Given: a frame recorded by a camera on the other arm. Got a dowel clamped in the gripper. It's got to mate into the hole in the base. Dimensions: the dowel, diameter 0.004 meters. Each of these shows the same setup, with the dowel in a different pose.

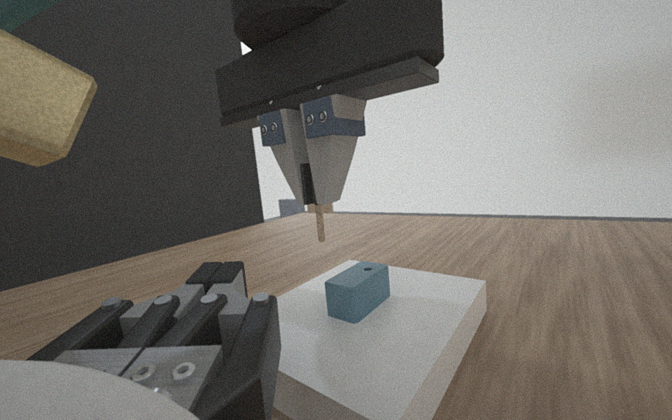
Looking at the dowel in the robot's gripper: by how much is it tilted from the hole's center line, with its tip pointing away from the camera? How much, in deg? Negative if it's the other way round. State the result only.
5
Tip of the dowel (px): [322, 242]
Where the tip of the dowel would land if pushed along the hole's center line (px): [324, 264]
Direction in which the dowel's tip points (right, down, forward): [0.07, 0.97, 0.23]
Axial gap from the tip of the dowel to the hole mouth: 13.4 mm

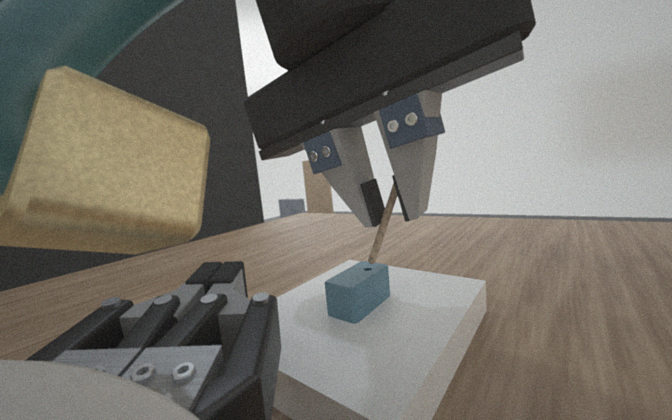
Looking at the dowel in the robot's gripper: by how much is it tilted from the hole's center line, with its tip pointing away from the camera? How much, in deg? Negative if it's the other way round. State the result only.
1
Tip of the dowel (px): [370, 263]
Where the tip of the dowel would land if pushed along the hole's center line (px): [371, 270]
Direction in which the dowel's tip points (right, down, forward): [-0.28, 0.94, 0.17]
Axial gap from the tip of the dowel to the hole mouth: 3.8 mm

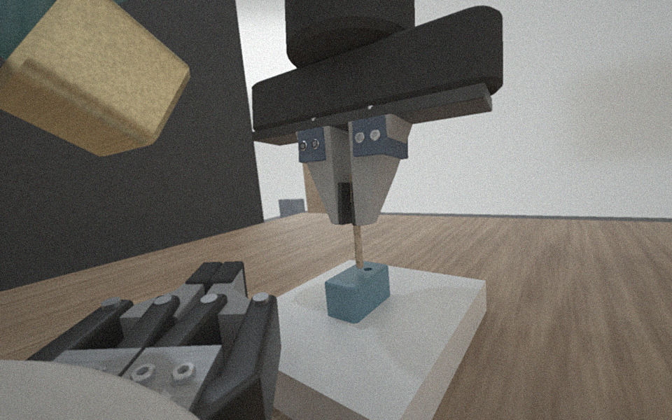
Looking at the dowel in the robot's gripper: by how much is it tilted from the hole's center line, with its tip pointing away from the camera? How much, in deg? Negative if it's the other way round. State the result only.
-15
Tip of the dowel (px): [360, 268]
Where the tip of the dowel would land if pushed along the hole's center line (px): [360, 272]
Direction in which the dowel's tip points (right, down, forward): [0.07, 0.99, -0.12]
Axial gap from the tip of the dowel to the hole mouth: 1.8 mm

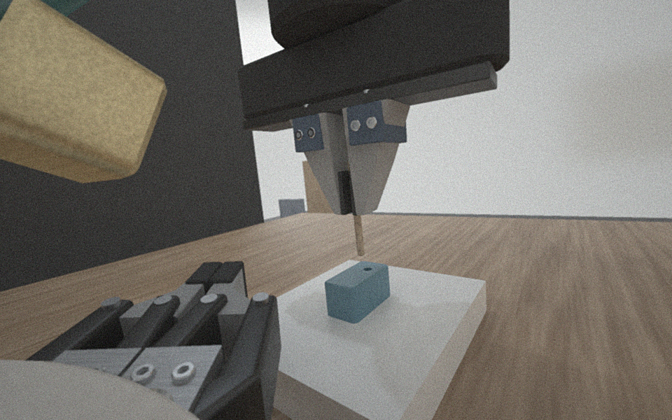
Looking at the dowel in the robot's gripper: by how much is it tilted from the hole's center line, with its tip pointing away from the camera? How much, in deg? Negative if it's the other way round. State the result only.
-1
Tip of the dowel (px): [361, 256]
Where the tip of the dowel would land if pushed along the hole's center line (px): [362, 269]
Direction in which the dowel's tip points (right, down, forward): [0.11, 0.99, 0.12]
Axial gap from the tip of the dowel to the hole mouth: 7.5 mm

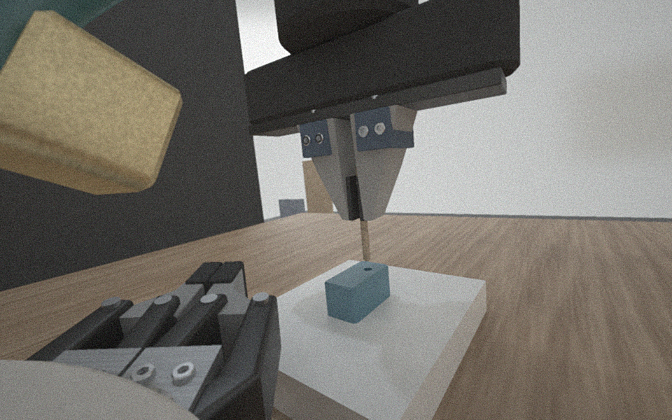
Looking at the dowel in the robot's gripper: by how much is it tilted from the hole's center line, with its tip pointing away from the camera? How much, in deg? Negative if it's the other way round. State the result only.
0
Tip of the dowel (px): [367, 261]
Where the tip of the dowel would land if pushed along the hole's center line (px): [367, 269]
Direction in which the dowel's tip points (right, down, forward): [0.09, 0.99, 0.13]
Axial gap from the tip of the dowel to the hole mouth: 4.4 mm

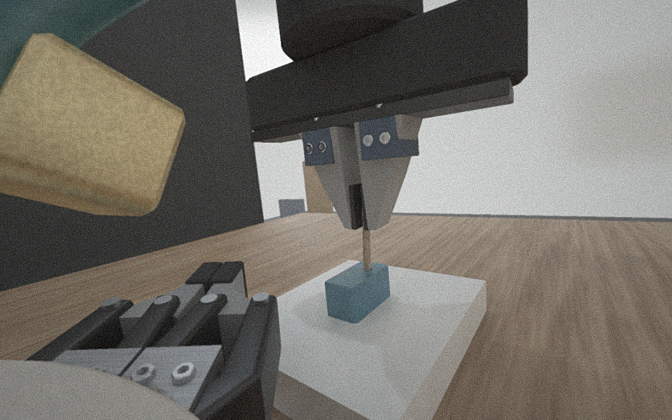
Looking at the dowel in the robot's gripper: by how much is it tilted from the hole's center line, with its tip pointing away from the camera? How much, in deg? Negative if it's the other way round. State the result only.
-2
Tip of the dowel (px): [367, 270]
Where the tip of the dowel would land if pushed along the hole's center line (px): [367, 271]
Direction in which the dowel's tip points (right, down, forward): [0.03, 0.99, 0.11]
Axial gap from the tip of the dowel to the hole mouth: 0.2 mm

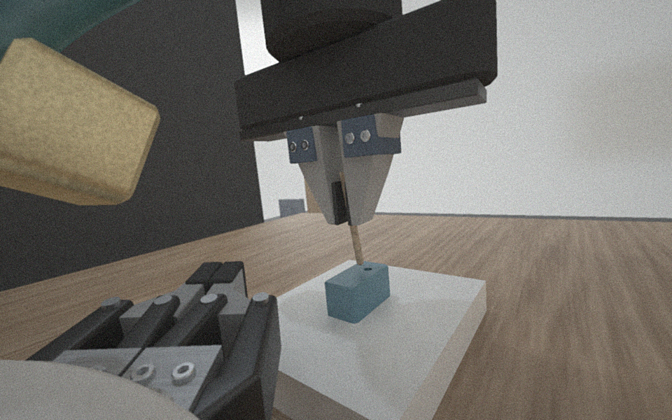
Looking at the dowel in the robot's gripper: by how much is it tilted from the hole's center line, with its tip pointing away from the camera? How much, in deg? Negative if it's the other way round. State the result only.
-3
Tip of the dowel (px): [360, 265]
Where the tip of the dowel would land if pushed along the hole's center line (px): [361, 269]
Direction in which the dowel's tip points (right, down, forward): [0.19, 0.98, 0.08]
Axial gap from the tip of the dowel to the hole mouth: 2.3 mm

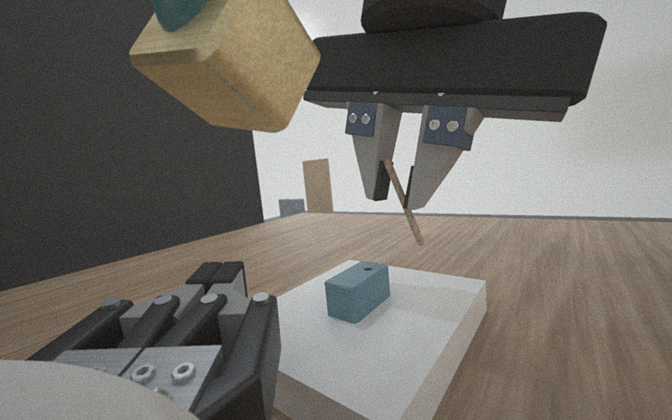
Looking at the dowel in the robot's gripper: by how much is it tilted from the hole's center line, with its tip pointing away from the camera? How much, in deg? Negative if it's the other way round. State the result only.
-2
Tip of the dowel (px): [422, 245]
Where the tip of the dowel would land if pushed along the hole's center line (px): [422, 260]
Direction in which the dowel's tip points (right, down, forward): [0.39, 0.92, 0.05]
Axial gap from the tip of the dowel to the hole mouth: 8.8 mm
